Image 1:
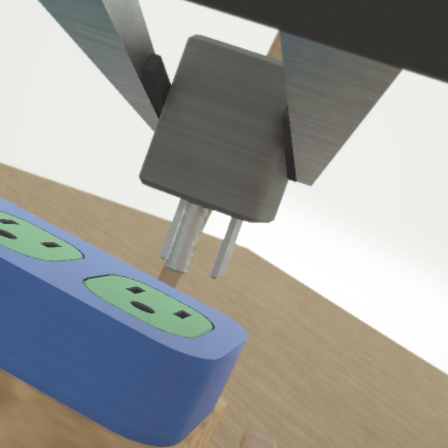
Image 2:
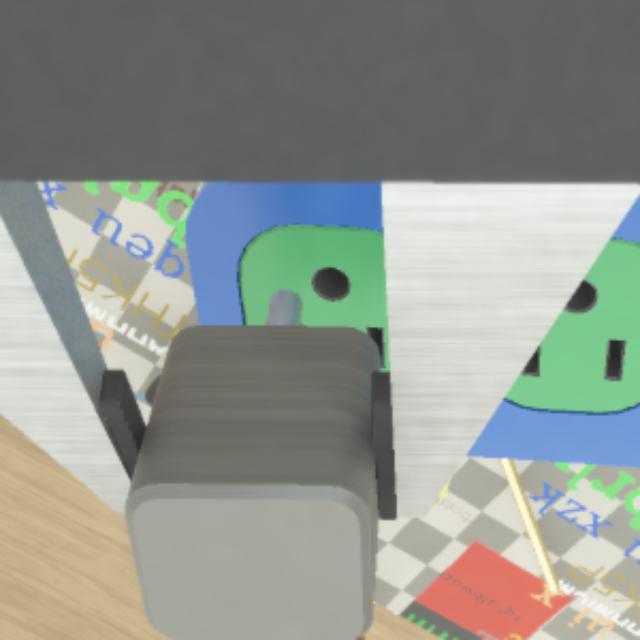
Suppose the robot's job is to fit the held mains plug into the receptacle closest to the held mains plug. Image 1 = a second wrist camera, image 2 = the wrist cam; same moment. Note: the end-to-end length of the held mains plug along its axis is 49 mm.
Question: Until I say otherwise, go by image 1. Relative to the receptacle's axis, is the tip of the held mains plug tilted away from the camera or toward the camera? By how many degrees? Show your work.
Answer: If it were straight, the held mains plug would be seen about 80° from end-on
It's seen about 81° from end-on
Its tail end leans 81 - 80 = 1° away from the camera, so its tip points toward the camera
So: 1 deg toward
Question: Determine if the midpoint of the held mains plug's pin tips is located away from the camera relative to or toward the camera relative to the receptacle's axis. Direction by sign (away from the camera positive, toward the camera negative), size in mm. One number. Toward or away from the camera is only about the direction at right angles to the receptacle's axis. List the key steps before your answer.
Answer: Image 1: tip at [184, 269], receptacle at [151, 304]
Image 2: tip at [289, 337], receptacle at [333, 317]
Let g be the gap along the axis, d the offset away from image 1's camera, and s the offset to the right in image 1
s ≈ 3.2 mm
In image 1 it looks 9.9 mm out along the axis: 0.97 g + 0.24 d = 9.9
In image 2 it looks 4.7 mm out along the axis: 0.58 g + 0.69 d + 0.44 s = 4.7
Solving: g = 11.4 mm, d = -4.8 mm
So: -4.8
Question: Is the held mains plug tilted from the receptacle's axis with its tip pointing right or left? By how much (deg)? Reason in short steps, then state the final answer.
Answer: Tip at [184, 269]
30 mm back along its center line: [229, 142]
If it were straight, that would be at [243, 148]
The difference has a component of 14.8 px left
At about 4.49 px/mm, that's 14.8 / 4.49 = 3.3 mm
Its tail end leans asin(3.3 / 30) = 6° that way, so its tip points right
So: 6 deg right
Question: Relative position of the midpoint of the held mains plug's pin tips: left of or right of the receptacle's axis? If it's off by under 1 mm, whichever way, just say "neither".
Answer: right
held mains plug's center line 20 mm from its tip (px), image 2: [276, 421]
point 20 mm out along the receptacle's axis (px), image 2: [309, 395]
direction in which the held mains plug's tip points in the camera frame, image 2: [0.02, -0.68, 0.73]
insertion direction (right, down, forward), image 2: [0.13, -0.68, 0.72]
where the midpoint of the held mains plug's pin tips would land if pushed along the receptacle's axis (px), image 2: [304, 294]
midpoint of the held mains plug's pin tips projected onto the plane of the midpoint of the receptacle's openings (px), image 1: [162, 314]
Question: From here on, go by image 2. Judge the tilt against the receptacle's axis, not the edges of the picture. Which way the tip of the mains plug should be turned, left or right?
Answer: It should be turned to the right.
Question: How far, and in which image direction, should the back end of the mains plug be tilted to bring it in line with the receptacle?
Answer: 6° to the left
